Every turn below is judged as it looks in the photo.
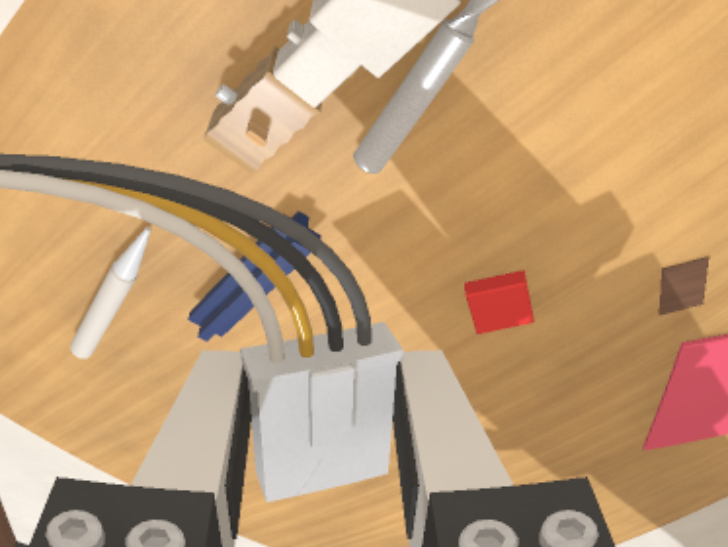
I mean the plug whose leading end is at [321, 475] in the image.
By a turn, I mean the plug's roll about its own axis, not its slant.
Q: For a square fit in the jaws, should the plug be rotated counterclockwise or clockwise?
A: Clockwise

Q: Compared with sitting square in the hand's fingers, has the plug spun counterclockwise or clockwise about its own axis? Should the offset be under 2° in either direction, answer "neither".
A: Counterclockwise
